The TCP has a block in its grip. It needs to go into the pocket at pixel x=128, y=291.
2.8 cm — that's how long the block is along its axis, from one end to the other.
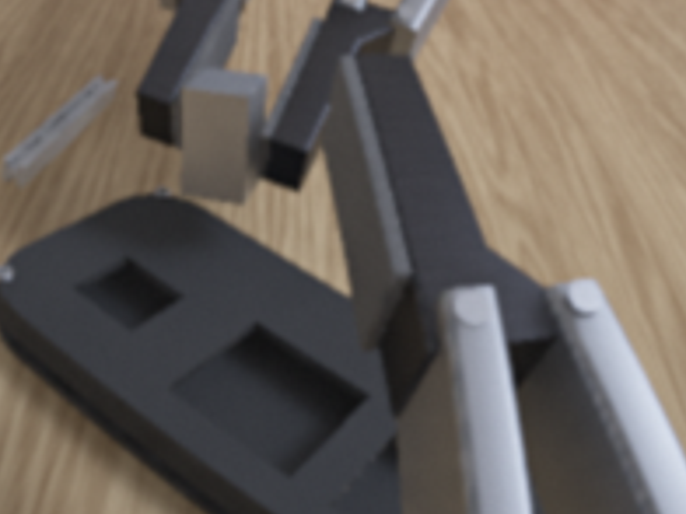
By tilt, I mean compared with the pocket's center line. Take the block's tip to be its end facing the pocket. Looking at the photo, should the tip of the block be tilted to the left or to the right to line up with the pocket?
To the left.
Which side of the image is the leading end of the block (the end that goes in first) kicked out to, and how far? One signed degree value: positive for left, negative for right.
-10°
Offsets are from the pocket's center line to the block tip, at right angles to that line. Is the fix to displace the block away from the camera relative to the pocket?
No
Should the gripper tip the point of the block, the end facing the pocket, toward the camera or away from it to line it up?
Away from it
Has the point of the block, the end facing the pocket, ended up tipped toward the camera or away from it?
Toward the camera
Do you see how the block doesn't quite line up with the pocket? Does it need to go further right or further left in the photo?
It needs to go further left.
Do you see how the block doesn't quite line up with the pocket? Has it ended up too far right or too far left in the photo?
It's ended up too far right.
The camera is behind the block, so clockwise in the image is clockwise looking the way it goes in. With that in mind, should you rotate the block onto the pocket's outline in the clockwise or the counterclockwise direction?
Rotate it in the clockwise direction.
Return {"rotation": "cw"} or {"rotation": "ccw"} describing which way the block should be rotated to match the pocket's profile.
{"rotation": "cw"}
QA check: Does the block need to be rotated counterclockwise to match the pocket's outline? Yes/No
No
